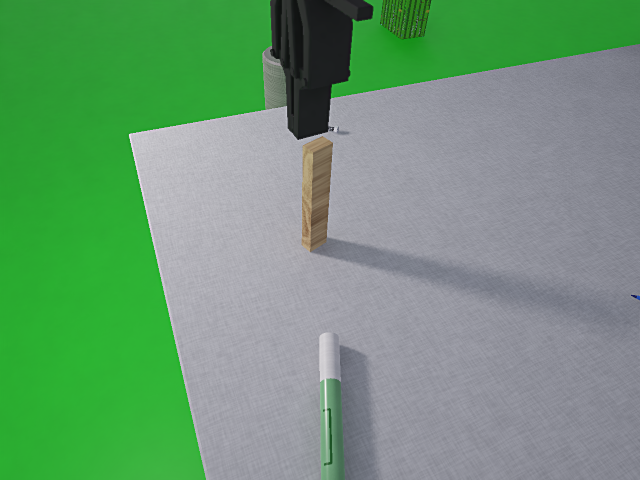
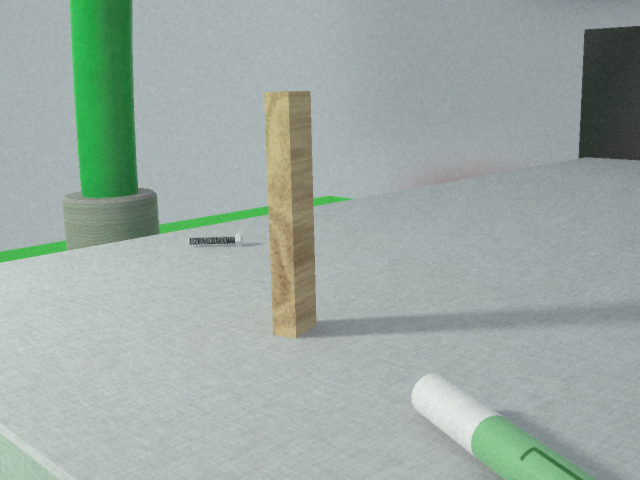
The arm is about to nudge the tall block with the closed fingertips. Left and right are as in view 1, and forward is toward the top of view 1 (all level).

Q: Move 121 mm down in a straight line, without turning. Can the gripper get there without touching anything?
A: Yes
